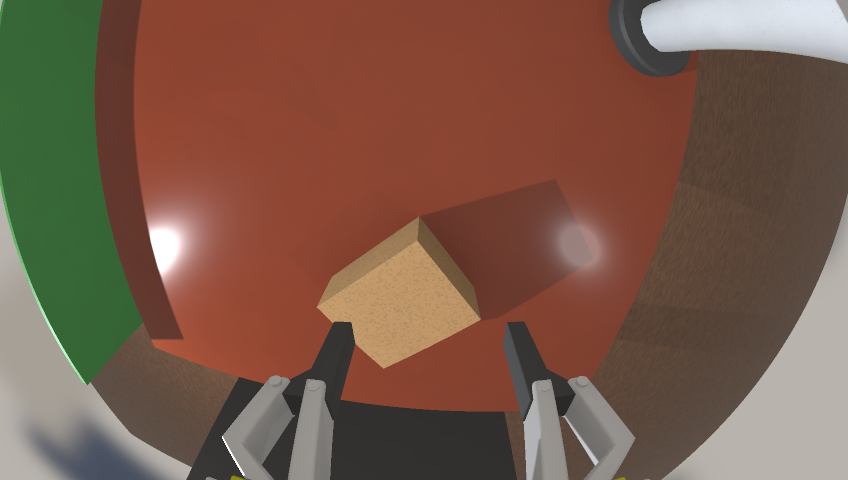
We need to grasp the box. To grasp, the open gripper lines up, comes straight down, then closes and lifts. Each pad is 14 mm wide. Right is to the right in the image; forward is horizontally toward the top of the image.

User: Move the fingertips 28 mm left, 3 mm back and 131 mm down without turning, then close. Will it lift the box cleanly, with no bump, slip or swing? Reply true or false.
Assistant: false

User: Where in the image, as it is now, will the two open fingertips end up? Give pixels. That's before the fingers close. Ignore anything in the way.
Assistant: (354, 228) and (436, 228)
